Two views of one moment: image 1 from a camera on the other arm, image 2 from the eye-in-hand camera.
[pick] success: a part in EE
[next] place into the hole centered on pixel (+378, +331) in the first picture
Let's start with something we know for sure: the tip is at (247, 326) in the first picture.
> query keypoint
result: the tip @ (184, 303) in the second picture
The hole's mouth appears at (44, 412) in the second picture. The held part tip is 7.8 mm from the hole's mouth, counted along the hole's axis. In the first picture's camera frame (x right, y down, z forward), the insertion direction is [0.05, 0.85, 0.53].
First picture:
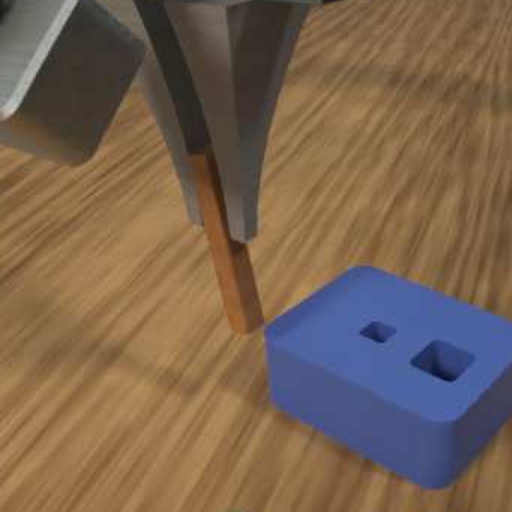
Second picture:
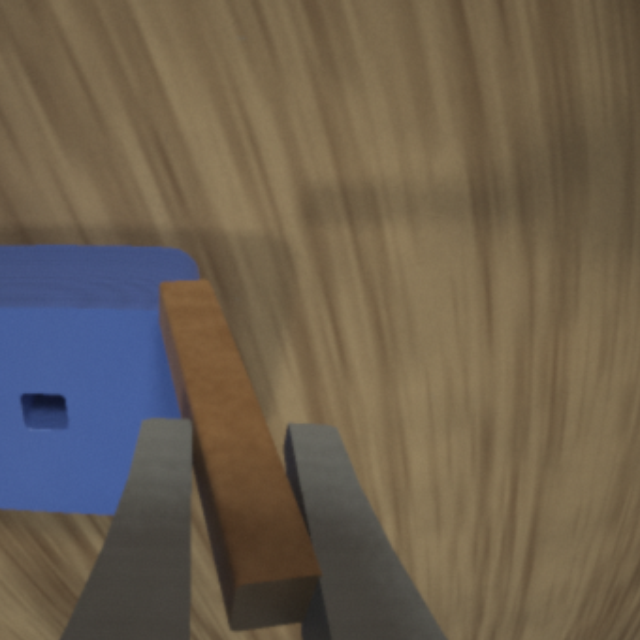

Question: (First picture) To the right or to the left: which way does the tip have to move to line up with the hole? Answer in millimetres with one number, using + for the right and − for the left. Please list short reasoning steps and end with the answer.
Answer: Tip at (247, 326), hole at (378, 331)
Gap along the axis ≈ 7.8 mm
Pushed straight in, it lands at (249, 345)
Its miss has a component of 129.8 px to the left
Scale that way ≈ 3.03 px/mm
Offset = 129.8 / 3.03 = 42.8 mm
Answer: +42.8

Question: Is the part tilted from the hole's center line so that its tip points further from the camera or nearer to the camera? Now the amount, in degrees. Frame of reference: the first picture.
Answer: 6° nearer

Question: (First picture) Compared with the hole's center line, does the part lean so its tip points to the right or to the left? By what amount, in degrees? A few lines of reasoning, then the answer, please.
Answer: Tip at (247, 326)
50 mm back along its center line: (213, 181)
If it were straight, that would be at (233, 185)
The difference has a component of 21.9 px to the left
At about 3.4 px/mm, that's 21.9 / 3.4 = 6.4 mm
Its rear end leans asin(6.4 / 50) = 7° that way, so its tip points to the right
Answer: 7° right

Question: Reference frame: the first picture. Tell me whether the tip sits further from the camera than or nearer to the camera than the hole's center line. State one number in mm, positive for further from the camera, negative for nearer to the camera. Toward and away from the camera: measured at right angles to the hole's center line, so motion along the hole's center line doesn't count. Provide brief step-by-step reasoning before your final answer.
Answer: The first picture: tip at (247, 326), hole at (378, 331)
The second picture: tip at (184, 303), hole at (44, 412)
Let g be the gap along the axis, d the offset away from the first picture's camera, and s the offset to the right in the first picture
s ≈ -42.8 mm
In the first picture it looks 0.8 mm out along the axis: 0.81 g + 0.59 d + 0.06 s = 0.8
In the second picture it looks 17.0 mm across the axis (right is positive): 0.87 d - 0.49 s = 17.0
Solving: g = 7.5 mm, d = -4.6 mm
Answer: -4.6
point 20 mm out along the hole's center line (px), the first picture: (379, 280)
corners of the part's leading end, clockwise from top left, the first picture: (228, 329), (247, 317), (266, 322), (247, 335)
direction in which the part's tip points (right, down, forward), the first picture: [0.18, 0.88, 0.43]
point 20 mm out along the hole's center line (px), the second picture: (25, 479)
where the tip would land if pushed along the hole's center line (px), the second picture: (185, 282)

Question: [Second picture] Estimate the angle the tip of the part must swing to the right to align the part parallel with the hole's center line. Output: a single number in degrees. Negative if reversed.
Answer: +9

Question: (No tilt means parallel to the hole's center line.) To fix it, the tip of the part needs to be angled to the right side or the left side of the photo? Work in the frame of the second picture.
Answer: It needs to be angled to the right side.
